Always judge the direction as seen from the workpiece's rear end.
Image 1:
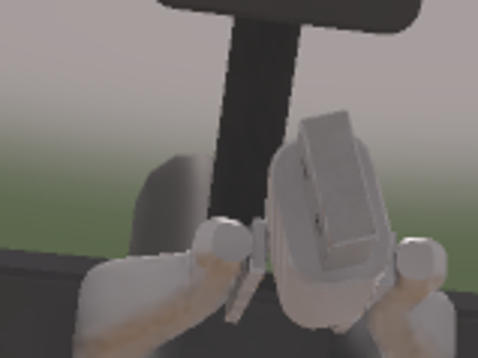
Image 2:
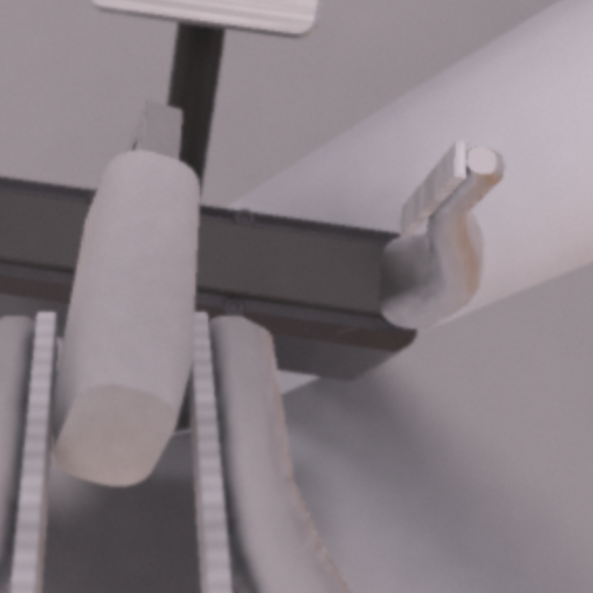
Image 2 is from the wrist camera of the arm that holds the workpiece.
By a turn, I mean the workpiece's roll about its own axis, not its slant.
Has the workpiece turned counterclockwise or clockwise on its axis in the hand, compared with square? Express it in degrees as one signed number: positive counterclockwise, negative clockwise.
-17

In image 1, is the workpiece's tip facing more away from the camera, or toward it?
Toward
